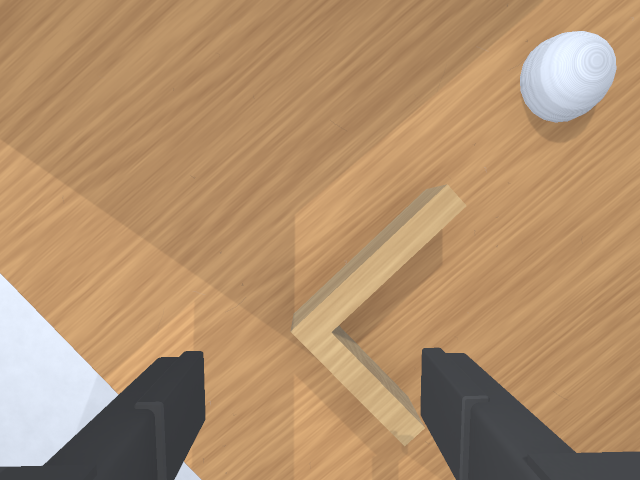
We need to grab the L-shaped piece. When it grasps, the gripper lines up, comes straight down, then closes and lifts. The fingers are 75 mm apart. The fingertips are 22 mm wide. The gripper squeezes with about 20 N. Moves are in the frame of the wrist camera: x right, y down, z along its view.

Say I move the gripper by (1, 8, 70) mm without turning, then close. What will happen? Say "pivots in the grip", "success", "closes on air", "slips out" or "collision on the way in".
success

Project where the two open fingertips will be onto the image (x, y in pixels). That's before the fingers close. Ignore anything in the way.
(252, 342) and (383, 341)

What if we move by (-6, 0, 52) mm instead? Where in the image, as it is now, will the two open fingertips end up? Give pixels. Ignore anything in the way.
(230, 338) and (376, 336)

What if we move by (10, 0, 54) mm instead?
(262, 337) and (406, 335)

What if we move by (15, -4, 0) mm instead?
(248, 374) and (463, 371)

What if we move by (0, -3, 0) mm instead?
(205, 377) and (421, 373)

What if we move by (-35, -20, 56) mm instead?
(176, 297) and (320, 296)
